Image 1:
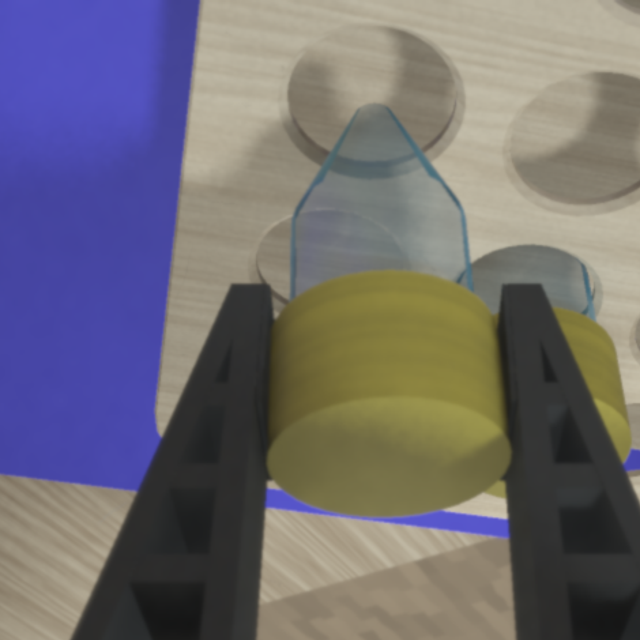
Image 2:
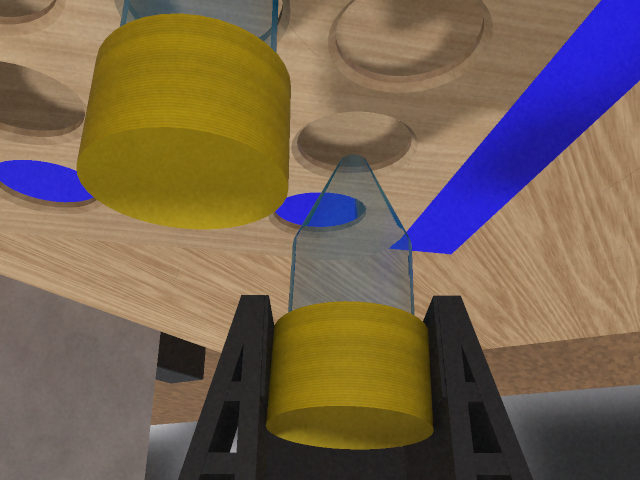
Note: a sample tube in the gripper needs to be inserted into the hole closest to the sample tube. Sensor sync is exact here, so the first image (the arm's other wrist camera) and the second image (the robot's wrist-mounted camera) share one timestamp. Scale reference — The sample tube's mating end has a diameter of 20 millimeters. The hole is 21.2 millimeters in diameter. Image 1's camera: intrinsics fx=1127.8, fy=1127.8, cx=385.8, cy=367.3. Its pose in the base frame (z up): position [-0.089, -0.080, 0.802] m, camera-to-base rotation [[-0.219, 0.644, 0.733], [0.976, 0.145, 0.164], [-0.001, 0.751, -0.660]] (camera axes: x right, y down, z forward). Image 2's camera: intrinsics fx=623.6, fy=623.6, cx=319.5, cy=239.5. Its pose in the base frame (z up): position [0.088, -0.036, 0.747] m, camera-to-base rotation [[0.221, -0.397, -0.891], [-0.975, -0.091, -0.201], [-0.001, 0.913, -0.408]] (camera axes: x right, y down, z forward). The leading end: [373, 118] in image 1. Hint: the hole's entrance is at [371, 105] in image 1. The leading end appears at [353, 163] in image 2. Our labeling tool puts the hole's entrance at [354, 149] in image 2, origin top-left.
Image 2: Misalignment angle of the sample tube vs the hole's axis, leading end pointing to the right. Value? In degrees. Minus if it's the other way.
2

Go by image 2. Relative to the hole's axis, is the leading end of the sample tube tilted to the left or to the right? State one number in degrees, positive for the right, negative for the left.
2

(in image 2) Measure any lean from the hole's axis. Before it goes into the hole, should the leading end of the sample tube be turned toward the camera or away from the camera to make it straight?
toward

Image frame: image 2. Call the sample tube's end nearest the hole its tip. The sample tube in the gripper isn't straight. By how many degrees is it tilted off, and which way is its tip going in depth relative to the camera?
7°, tip away from the camera
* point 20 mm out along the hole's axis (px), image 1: [370, 211]
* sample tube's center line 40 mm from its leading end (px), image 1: [386, 391]
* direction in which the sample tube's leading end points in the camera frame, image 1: [-0.04, -0.83, 0.56]
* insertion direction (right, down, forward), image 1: [0.00, -0.75, 0.66]
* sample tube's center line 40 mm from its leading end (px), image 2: [349, 373]
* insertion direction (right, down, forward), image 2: [0.00, -0.91, 0.41]
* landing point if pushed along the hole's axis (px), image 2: [353, 149]
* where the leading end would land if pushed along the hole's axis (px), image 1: [373, 104]

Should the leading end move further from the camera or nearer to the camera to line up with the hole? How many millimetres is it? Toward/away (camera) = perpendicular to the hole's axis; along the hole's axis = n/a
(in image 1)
0 mm
